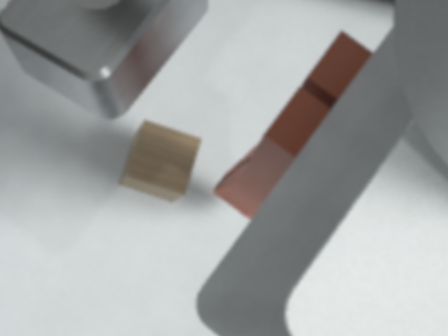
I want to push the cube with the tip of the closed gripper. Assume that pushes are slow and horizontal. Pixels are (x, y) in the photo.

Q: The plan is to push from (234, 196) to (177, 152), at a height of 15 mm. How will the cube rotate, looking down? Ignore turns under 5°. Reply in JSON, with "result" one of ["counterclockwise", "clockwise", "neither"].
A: {"result": "counterclockwise"}
